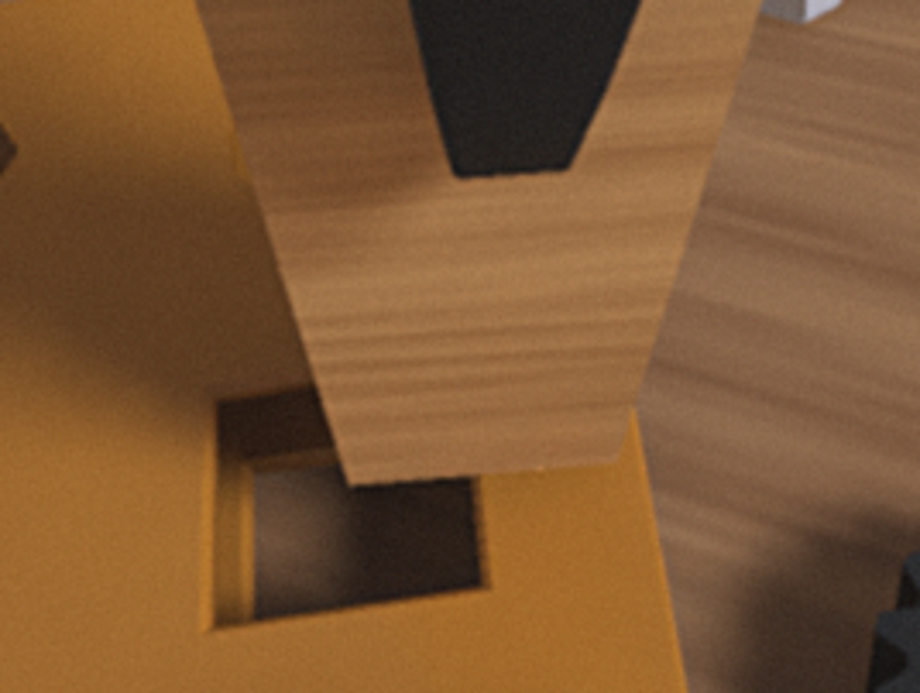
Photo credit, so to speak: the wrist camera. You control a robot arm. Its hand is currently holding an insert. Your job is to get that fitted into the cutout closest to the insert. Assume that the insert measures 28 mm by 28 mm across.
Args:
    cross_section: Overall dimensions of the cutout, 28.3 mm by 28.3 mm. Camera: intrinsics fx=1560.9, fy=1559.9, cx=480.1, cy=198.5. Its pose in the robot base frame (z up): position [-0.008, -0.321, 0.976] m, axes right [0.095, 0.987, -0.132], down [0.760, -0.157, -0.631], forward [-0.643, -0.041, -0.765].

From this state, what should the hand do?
Swing the insert's upper end 2.5° left and 17.0° away from the camera, pivoting on its tip. Shift the insert 18 mm left and 7 mm toward the camera. Then slide it straight in.
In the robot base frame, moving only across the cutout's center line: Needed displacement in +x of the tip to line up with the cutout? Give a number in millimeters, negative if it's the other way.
10
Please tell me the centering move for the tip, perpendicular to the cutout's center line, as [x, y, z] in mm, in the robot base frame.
[10.1, -16.4, 0.0]
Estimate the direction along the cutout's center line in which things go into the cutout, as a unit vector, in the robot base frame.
[0.00, 0.00, -1.00]
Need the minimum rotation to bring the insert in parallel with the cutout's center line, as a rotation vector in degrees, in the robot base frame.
[6, -16, 0]
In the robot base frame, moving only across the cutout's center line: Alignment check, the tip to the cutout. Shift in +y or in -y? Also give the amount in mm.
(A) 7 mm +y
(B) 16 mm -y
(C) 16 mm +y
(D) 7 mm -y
B
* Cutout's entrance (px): [339, 481]
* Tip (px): [472, 346]
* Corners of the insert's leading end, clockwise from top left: [337, 237], [586, 218], [616, 462], [349, 484]
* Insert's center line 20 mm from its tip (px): [471, 280]
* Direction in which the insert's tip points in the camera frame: [0.00, 0.41, 0.91]
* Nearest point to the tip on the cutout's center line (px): [326, 450]
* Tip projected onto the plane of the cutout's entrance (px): [480, 380]
